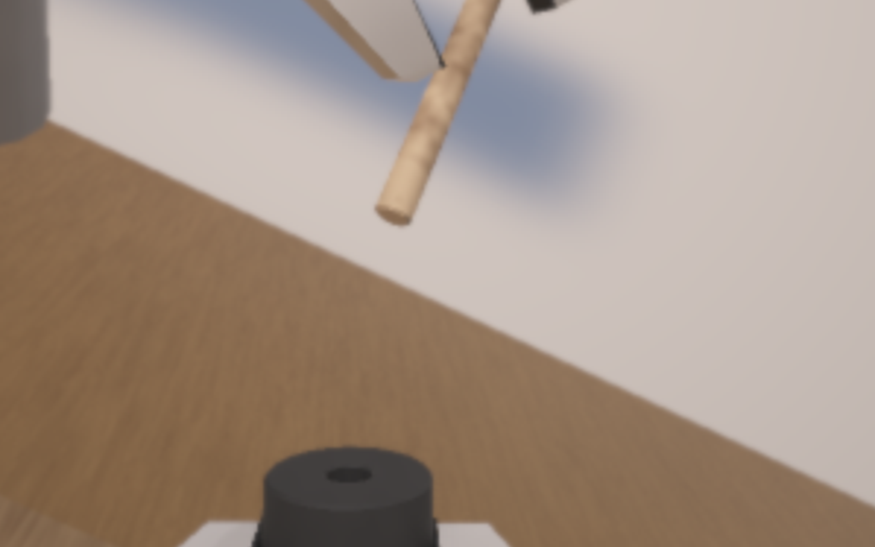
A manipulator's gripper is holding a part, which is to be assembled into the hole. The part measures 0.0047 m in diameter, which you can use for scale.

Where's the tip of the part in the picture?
[391, 217]
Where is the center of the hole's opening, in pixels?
[348, 473]
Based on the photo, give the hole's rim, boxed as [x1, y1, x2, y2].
[325, 465, 372, 481]
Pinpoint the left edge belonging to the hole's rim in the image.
[325, 473]
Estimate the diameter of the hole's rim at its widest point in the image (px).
47
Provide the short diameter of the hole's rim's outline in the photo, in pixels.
17
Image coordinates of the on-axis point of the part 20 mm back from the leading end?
[448, 82]
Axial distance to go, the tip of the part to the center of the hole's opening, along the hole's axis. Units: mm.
29 mm
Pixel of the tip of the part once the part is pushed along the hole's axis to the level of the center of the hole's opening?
[388, 482]
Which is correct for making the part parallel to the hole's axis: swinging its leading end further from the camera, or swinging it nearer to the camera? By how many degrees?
27.2 degrees further
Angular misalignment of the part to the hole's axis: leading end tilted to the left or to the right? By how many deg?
21.8 degrees left
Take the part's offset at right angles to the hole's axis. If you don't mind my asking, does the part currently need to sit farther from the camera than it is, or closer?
farther
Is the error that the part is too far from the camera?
No
